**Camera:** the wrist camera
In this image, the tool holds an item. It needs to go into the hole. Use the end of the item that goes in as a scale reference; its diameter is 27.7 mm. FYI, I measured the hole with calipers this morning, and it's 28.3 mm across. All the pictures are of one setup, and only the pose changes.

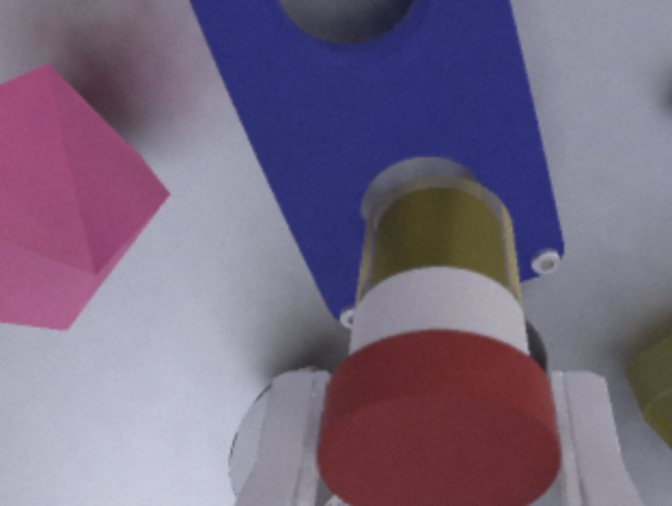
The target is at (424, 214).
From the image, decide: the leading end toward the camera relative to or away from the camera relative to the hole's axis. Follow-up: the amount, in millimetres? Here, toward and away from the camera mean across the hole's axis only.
Toward, 14.0 mm

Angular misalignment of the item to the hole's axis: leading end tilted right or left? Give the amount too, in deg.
Right, 8°
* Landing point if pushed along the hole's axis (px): (422, 161)

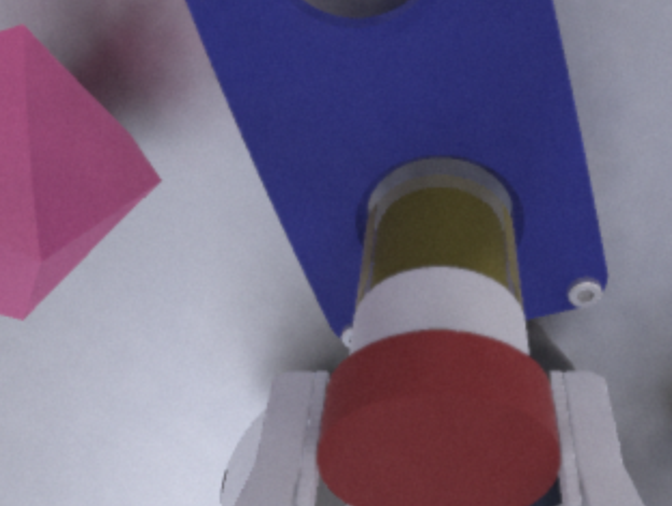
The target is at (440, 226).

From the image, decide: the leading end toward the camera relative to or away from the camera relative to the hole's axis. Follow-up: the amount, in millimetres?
Away, 0.1 mm

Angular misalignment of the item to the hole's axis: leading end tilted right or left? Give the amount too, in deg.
0°
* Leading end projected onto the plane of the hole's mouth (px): (439, 226)

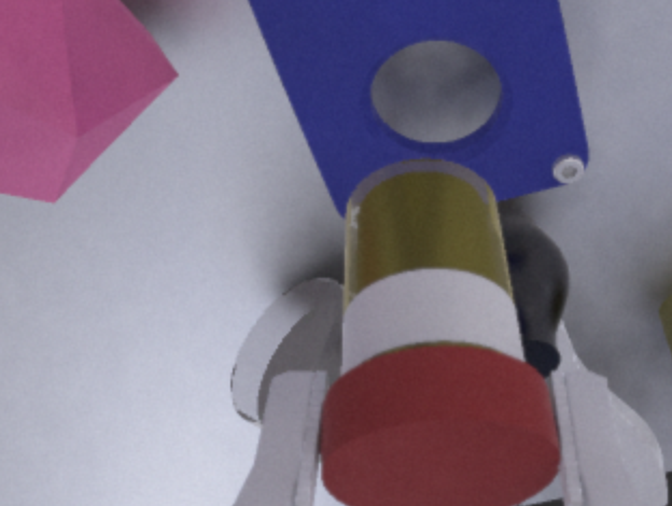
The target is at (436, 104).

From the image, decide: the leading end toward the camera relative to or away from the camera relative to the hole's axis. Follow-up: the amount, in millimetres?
Away, 5.5 mm

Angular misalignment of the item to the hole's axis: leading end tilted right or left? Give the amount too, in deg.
Left, 2°
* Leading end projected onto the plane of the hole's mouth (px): (420, 127)

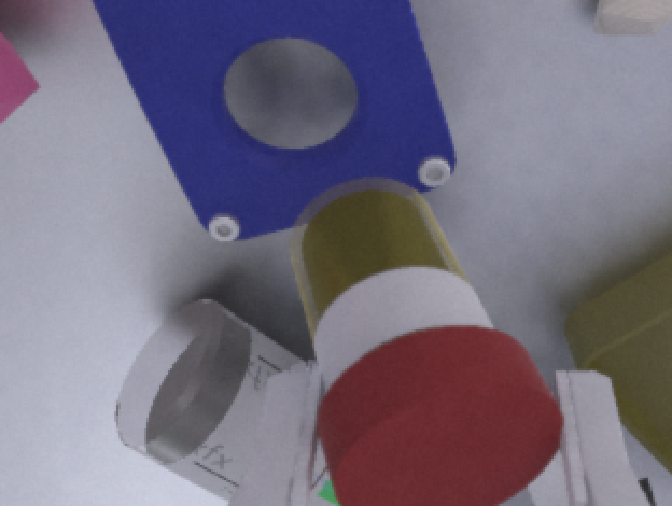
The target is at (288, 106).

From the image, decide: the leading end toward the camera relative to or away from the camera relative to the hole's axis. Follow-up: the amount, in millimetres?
Away, 14.1 mm

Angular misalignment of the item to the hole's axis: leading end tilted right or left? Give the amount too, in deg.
Left, 12°
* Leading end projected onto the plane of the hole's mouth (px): (359, 167)

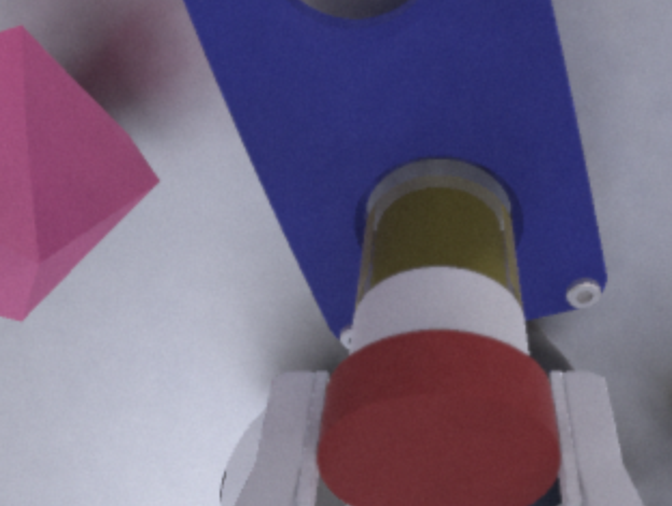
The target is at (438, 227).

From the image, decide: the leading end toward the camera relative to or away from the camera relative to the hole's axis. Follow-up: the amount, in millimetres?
0.0 mm

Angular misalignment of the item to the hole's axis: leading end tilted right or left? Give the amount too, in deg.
0°
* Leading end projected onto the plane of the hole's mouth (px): (438, 227)

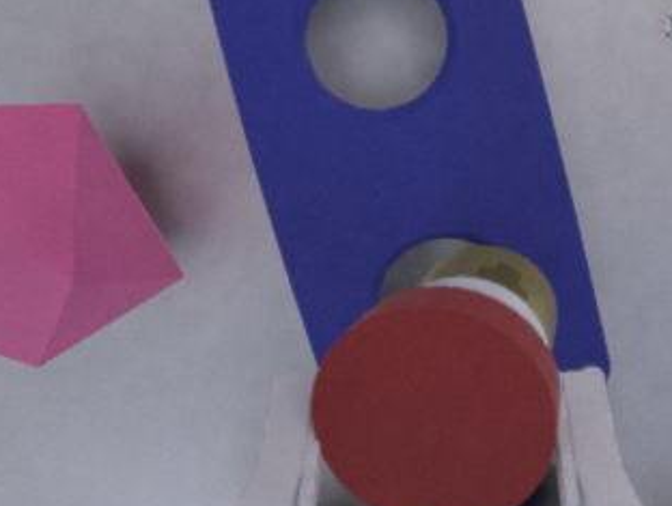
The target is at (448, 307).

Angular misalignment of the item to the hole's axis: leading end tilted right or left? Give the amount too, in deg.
Right, 11°
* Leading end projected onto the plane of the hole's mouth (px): (485, 304)

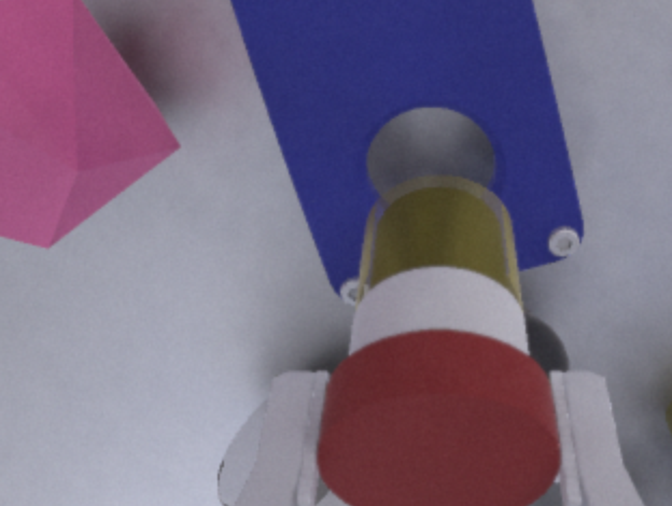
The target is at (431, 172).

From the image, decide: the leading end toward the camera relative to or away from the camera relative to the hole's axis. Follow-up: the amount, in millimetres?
Away, 2.5 mm

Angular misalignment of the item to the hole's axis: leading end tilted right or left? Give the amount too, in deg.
Right, 1°
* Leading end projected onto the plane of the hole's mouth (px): (437, 183)

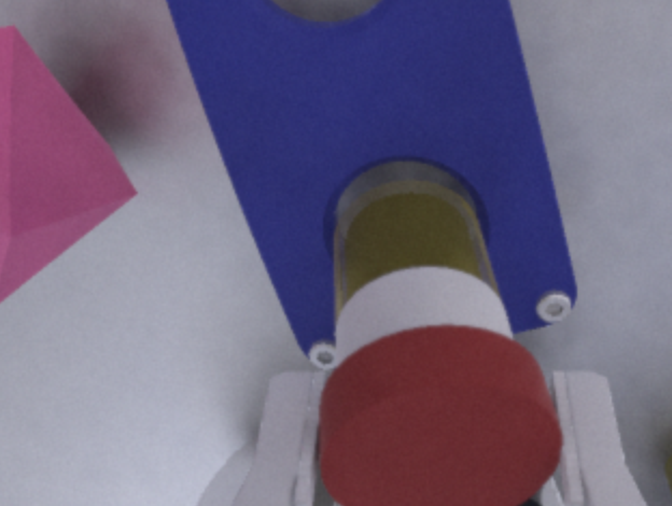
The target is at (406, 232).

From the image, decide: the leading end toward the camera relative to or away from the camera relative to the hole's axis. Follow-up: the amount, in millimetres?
Toward, 0.1 mm

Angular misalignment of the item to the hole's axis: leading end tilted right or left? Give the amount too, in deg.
Left, 8°
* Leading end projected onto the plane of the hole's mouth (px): (407, 232)
